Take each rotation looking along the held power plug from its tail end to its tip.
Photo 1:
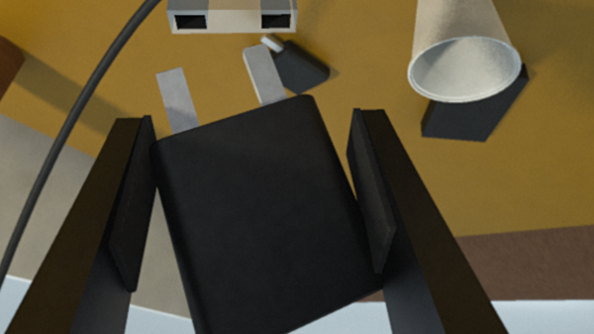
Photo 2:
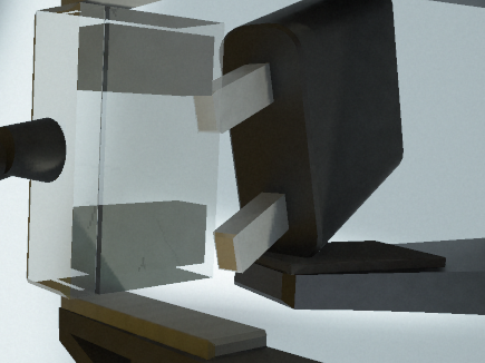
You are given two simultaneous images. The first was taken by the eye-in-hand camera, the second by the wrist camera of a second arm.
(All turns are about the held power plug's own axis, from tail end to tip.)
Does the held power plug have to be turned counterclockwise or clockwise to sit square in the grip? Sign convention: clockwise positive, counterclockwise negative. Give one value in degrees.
-2.0
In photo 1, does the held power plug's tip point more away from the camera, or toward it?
away
